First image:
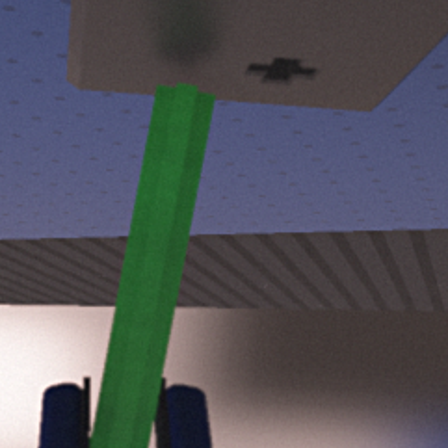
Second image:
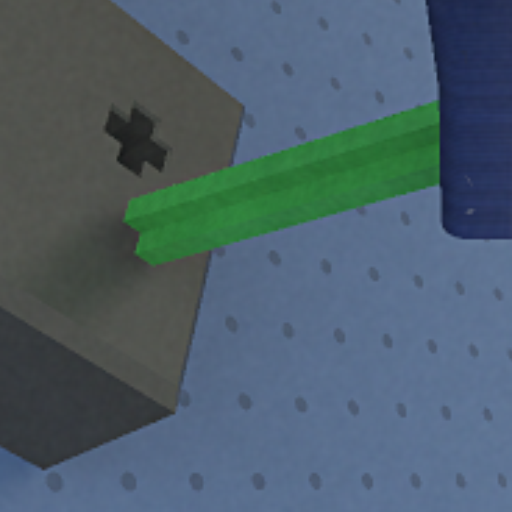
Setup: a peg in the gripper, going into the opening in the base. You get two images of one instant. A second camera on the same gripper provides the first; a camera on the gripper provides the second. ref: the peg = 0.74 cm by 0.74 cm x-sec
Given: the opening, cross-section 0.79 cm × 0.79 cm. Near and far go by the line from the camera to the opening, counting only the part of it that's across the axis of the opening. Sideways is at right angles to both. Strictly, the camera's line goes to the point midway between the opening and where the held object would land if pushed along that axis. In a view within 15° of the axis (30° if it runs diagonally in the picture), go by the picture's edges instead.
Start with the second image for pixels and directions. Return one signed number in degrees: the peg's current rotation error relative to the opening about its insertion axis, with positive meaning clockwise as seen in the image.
-4
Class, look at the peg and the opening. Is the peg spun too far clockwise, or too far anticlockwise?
anticlockwise
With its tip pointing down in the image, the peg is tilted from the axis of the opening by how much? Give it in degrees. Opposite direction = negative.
-8
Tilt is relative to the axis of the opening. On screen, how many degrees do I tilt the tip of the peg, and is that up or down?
8°, down
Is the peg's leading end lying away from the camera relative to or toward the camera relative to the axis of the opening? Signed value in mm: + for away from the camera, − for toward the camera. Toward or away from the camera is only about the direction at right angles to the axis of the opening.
-8
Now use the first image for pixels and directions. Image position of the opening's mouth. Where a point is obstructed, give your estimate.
(282, 71)
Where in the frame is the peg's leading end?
(185, 92)
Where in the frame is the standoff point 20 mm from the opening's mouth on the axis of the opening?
(273, 233)
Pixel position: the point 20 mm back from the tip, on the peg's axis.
(155, 250)
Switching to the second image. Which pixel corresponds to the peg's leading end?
(152, 228)
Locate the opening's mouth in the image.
(139, 140)
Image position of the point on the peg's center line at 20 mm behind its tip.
(299, 184)
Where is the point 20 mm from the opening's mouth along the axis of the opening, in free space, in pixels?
(270, 62)
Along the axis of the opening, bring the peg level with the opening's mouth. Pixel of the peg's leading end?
(137, 237)
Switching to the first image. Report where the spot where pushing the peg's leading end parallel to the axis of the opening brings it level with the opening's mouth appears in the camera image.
(187, 73)
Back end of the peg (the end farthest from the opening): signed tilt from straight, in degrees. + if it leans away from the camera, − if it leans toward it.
4°
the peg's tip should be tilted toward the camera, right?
no
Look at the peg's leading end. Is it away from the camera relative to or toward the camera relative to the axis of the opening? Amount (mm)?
1 mm away
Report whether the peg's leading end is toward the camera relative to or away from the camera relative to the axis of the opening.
away
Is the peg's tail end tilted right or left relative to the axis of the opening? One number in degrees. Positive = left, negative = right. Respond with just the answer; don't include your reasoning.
7
